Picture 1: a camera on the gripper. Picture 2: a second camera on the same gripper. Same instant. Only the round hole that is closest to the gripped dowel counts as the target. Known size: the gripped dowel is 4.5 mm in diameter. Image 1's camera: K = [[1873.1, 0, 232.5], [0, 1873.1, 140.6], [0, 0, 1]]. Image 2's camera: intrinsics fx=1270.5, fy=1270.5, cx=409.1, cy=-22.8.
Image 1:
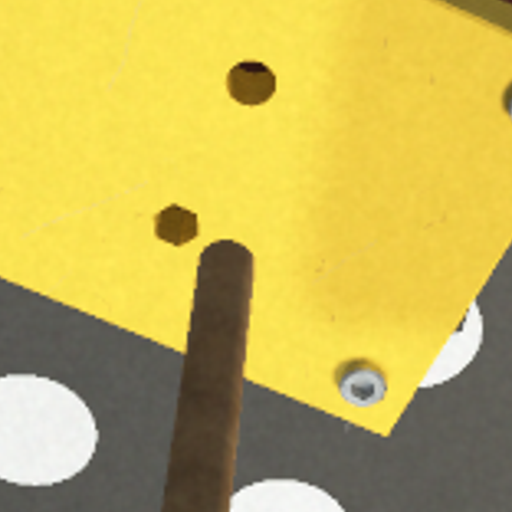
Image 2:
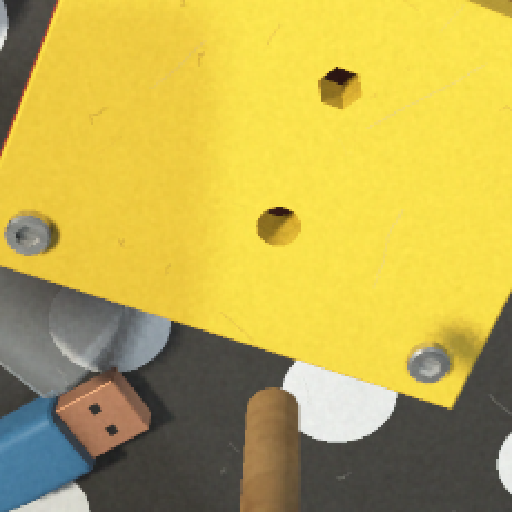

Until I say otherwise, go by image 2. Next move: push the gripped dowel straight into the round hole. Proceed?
Yes. It's lined up and straight, so push it straight in.
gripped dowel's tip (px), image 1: (226, 263)
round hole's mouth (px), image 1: (250, 83)
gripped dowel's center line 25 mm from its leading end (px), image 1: (201, 463)
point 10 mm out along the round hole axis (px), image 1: (244, 134)
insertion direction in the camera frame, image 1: [0.07, -0.48, 0.87]
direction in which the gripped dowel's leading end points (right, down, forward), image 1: [0.07, -0.48, 0.87]
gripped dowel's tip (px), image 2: (273, 410)
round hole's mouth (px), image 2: (278, 226)
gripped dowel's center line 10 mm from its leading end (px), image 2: (270, 490)
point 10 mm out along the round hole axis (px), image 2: (276, 275)
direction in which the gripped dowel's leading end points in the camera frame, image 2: [-0.08, -0.31, 0.95]
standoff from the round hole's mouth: 32 mm
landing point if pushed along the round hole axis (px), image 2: (279, 227)
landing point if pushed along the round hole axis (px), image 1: (249, 82)
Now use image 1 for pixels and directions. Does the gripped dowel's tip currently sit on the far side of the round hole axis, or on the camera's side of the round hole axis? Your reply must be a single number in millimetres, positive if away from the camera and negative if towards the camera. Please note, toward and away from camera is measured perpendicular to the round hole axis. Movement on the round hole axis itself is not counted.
0
